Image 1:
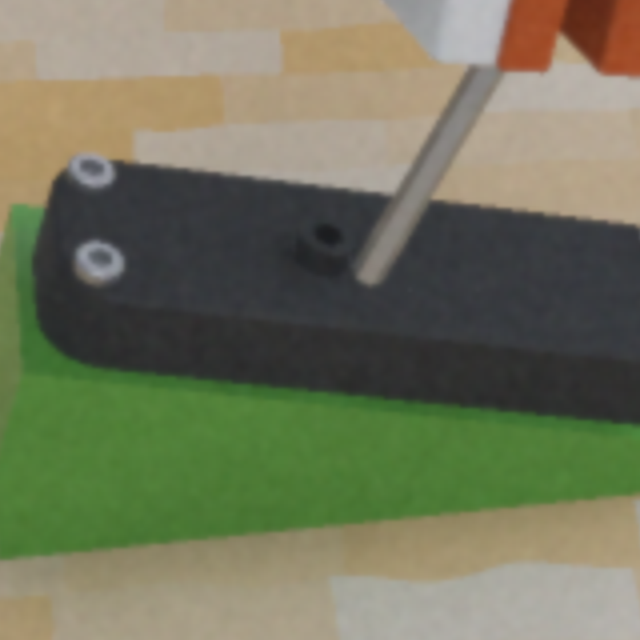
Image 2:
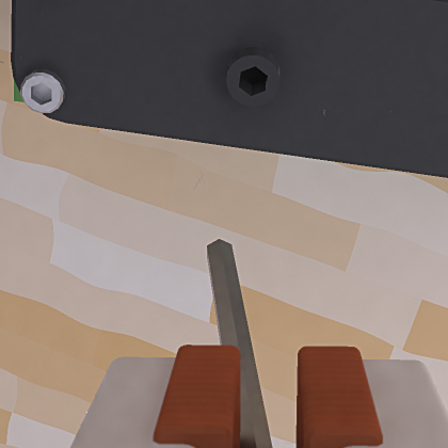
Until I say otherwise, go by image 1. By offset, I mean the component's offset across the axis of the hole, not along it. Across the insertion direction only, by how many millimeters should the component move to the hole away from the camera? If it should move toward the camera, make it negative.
+22 mm
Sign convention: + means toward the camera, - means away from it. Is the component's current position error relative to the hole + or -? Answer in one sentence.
The error is +.
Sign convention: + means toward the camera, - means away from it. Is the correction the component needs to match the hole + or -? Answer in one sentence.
The correction is -.
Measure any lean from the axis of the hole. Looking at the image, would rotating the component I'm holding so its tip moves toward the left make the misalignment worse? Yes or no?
Yes
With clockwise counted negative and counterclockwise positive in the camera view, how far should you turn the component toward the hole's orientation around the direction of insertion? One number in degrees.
-8°
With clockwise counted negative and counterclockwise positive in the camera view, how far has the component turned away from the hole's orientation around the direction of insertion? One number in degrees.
+8°
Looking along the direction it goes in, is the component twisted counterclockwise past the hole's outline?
Yes.
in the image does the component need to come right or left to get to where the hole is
left
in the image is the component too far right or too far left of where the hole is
too far right
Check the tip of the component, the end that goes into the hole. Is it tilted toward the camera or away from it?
Toward the camera
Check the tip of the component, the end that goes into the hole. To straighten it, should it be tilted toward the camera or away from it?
Away from it
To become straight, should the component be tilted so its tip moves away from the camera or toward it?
It should be tilted so its tip moves away from the camera.
